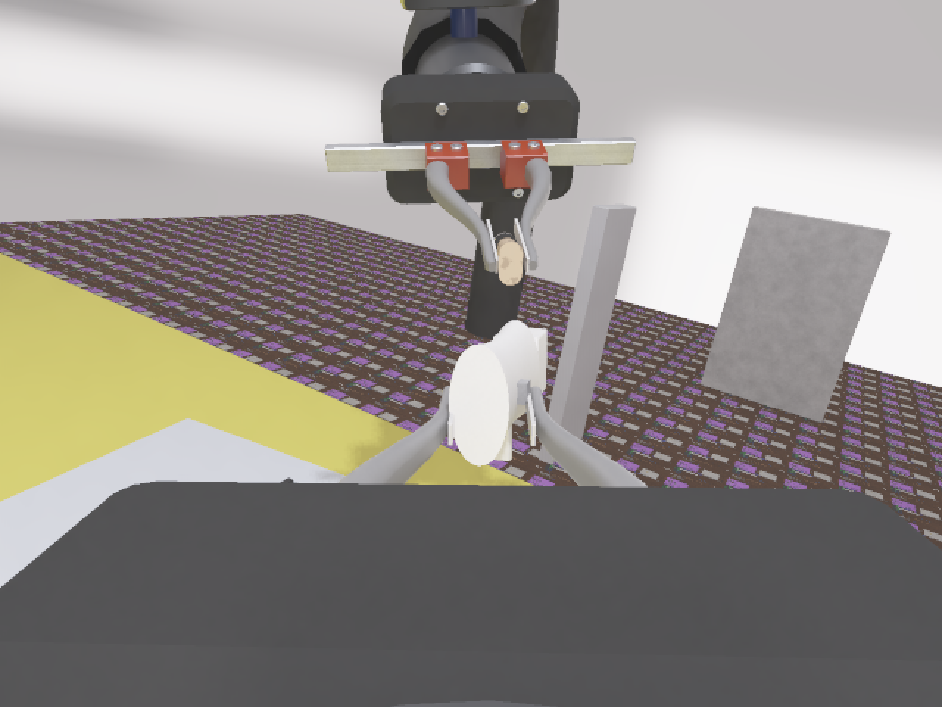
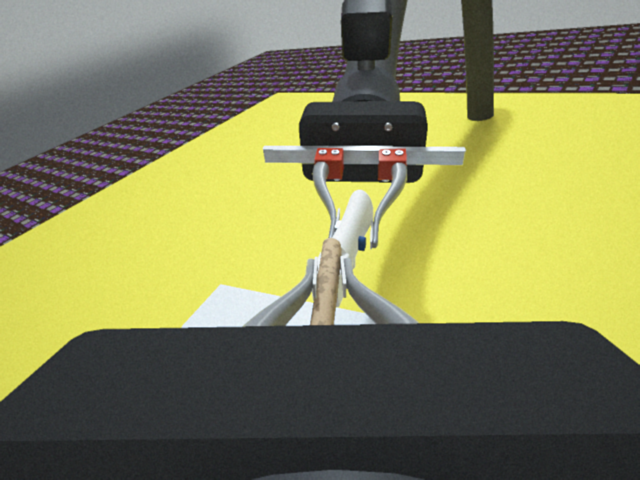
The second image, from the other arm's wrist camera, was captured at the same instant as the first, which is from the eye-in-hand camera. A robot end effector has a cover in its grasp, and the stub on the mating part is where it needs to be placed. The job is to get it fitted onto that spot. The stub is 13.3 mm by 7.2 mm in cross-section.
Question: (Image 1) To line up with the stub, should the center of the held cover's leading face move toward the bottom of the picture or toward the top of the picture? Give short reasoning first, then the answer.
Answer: Leading end at (525, 358), stub at (510, 263)
Gap along the axis ≈ 3.1 mm
Pushed straight on, it lands at (525, 356)
Its miss has a component of 92.6 px toward the bottom of the picture
Scale that way ≈ 3.18 px/mm
Offset = 92.6 / 3.18 = 29.1 mm
So: up
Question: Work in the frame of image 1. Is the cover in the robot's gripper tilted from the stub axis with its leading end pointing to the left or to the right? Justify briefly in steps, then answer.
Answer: Leading end at (525, 358)
50 mm back along its center line: (487, 397)
If it were straight, that would be at (536, 402)
The difference has a component of 49.7 px to the left
At about 4.23 px/mm, that's 49.7 / 4.23 = 11.7 mm
Its rear end leans asin(11.7 / 50) = 14° that way, so its leading end points to the right
So: right
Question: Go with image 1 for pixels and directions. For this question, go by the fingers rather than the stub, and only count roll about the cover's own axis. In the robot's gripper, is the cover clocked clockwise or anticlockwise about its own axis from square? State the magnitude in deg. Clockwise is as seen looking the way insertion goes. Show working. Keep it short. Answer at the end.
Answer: Across its leading end, its midline runs from (505, 357) to (546, 359)
Square in the fingers, that would run from (505, 357) to (546, 359)
So it's rolled about 0°
So: 0°
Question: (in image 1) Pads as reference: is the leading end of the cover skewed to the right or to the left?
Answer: right
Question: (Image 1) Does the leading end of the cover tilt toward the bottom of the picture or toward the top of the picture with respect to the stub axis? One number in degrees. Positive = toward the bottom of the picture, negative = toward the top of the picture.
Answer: 1
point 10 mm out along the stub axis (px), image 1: (511, 265)
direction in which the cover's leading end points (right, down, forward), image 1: [0.27, -0.18, 0.95]
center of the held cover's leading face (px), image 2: (324, 291)
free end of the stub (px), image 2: (332, 250)
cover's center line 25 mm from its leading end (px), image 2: (341, 253)
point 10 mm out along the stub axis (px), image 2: (334, 233)
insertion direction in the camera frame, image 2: [-0.11, 0.68, -0.73]
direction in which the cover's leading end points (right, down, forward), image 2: [-0.34, 0.66, -0.67]
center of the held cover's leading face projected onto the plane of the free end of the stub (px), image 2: (323, 297)
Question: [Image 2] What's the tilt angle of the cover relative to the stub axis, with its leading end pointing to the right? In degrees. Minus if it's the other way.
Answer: -13
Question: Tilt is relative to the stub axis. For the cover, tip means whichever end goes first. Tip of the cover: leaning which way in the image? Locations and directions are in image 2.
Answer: Left
